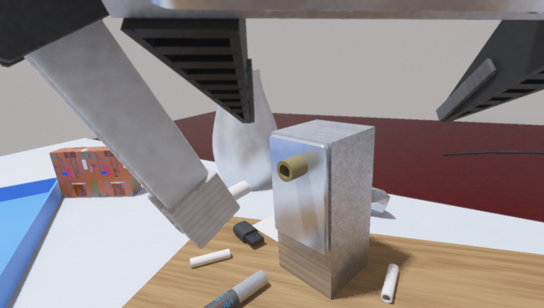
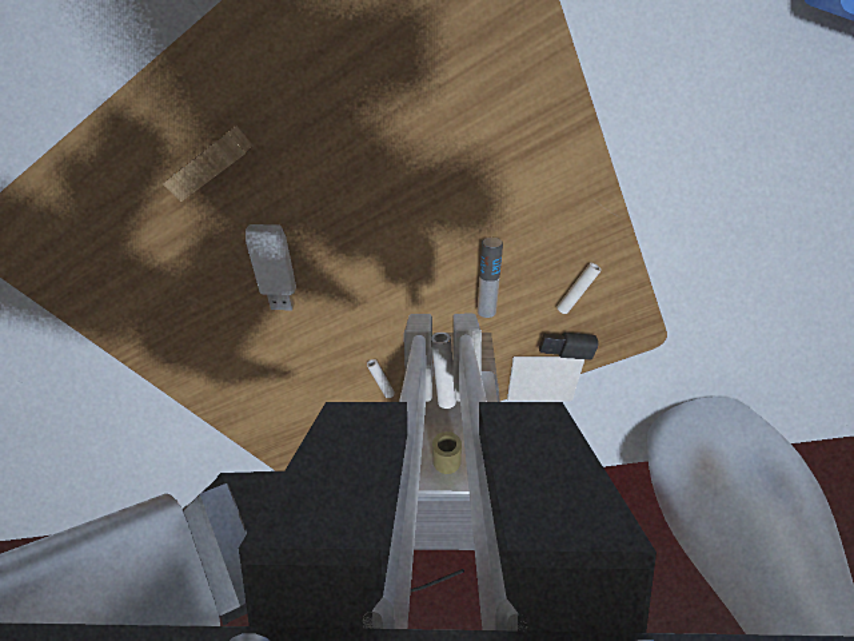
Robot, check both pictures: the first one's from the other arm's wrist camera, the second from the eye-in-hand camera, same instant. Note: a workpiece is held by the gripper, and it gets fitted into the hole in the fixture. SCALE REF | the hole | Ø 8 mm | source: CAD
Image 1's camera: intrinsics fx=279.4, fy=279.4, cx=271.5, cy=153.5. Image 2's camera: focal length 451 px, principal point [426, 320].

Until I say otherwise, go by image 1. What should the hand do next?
Tilt the workpiece's rear end 6° toward the top of the picture, pivoting on its tip. Then push it straight in.
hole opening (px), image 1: [284, 171]
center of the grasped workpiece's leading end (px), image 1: [245, 187]
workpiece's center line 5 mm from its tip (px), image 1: [237, 191]
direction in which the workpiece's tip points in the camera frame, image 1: [0.67, -0.33, 0.66]
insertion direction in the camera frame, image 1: [0.73, -0.25, 0.64]
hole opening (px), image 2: [446, 443]
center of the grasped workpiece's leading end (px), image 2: [447, 401]
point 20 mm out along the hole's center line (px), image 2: [447, 413]
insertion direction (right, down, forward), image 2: [0.03, 0.76, 0.64]
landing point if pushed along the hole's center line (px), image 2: [446, 444]
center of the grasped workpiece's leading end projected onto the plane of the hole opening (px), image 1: [284, 171]
